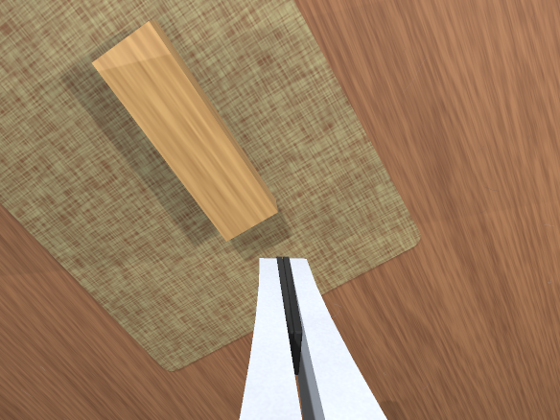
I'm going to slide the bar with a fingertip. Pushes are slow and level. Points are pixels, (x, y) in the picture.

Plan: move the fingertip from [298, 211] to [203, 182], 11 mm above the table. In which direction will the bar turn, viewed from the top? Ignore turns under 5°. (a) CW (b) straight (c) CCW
a

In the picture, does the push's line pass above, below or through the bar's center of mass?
Below it

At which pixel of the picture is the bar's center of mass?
[193, 138]

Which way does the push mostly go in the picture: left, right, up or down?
left
